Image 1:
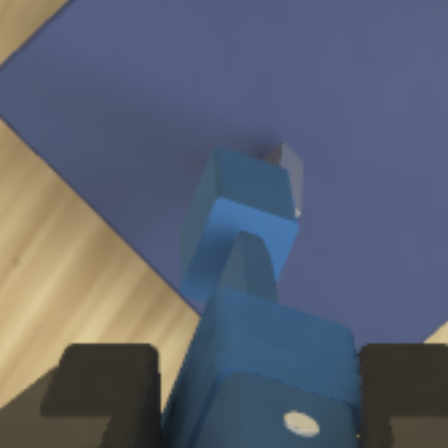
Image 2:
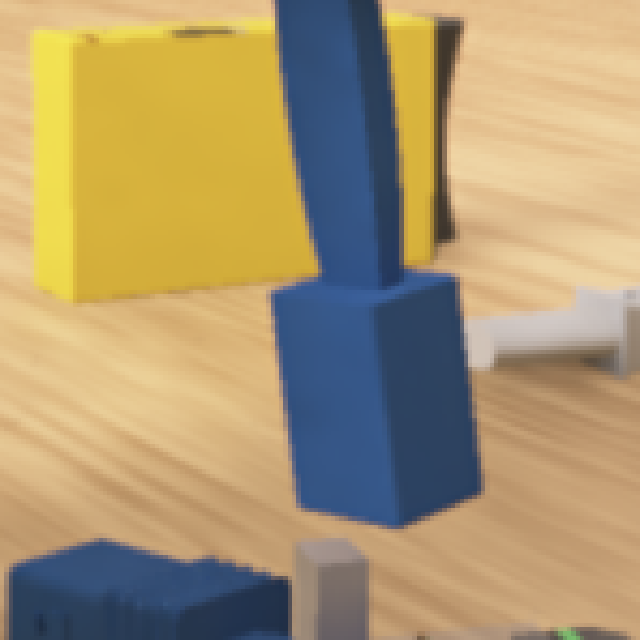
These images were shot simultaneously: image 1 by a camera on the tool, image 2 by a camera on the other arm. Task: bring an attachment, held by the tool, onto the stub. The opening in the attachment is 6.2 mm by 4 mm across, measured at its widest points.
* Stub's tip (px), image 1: (269, 219)
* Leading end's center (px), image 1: (234, 201)
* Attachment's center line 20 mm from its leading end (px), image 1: (240, 278)
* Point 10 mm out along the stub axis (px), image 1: (266, 246)
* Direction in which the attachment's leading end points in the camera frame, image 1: [-0.08, -0.30, 0.95]
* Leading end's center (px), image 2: (391, 501)
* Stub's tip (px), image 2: (331, 550)
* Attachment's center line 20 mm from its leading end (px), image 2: (354, 216)
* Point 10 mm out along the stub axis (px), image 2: (331, 405)
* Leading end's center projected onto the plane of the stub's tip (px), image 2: (390, 541)
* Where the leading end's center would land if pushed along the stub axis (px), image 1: (235, 194)

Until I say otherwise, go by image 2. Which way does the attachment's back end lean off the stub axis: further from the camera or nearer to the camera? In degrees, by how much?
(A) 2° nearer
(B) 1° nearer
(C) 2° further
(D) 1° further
A

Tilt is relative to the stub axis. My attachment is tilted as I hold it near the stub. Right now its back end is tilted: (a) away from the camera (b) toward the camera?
b

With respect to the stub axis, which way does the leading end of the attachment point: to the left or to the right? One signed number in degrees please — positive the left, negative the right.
-7

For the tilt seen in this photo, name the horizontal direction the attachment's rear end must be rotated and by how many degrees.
Right, 7°

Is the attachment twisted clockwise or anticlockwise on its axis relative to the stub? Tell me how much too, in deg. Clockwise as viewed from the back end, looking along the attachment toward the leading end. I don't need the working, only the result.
Anticlockwise, 25°

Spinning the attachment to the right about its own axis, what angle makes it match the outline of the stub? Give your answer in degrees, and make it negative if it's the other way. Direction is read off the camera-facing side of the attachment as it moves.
-25

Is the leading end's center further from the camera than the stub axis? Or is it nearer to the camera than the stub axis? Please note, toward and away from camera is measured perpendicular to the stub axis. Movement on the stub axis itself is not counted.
Further

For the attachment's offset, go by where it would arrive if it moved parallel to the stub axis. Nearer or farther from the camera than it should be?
farther

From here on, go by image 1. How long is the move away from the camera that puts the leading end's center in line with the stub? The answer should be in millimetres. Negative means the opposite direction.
2.1
